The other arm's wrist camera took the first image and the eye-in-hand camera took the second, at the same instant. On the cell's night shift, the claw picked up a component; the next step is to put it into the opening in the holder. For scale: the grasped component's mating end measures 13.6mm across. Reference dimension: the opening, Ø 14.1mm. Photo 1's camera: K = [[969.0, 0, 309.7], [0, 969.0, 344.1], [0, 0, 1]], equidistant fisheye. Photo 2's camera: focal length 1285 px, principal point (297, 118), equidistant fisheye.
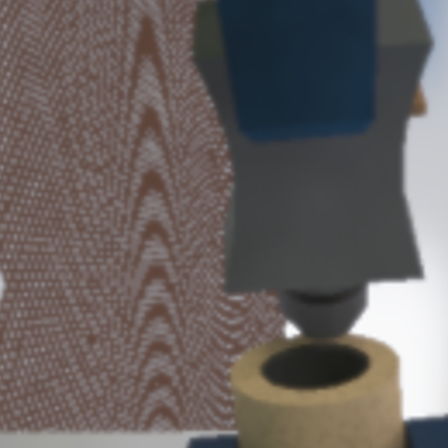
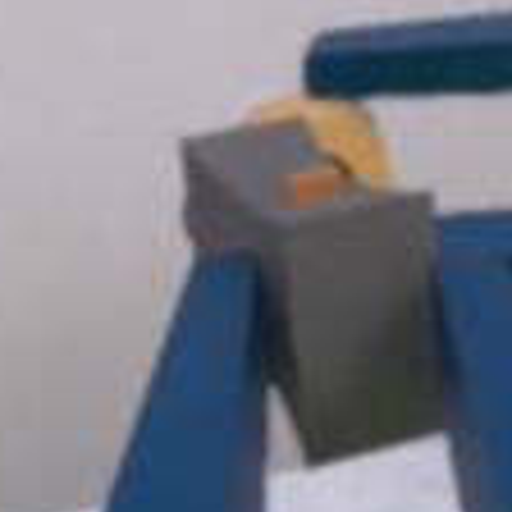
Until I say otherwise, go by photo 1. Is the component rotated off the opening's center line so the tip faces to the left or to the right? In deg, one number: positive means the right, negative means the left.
-1

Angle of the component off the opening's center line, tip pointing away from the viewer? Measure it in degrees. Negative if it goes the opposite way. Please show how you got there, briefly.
If it were straight, the component would be seen about 68° from end-on
It's seen about 47° from end-on
Its rear end leans 68 - 47 = 21° toward the viewer, so its tip points away from the viewer
=> +21

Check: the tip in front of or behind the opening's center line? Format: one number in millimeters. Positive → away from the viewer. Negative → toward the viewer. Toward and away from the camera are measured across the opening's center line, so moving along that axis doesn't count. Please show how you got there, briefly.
Photo 1: tip at (324, 316), opening at (315, 365)
Photo 2: tip at (222, 203), opening at (306, 202)
Let g be the gap along the axis, d the offset away from photo 1's camera, and s the offset to the right in photo 1
s ≈ 2.0 mm
In photo 1 it looks 7.3 mm out along the axis: 0.91 g + 0.42 d = 7.3
In photo 2 it looks -11.4 mm across the axis (right is positive): -1.0 d - 0.06 s = -11.4
Solving: g = 2.8 mm, d = 11.3 mm
=> +11.3
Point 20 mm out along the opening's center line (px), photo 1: (302, 229)
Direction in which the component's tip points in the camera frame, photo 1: [0.05, 0.71, 0.70]
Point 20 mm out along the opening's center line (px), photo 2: (308, 259)
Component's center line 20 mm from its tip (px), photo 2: (273, 248)
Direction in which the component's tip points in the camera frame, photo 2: [-0.36, -0.21, 0.91]
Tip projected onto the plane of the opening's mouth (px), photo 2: (223, 195)
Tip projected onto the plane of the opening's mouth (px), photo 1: (326, 333)
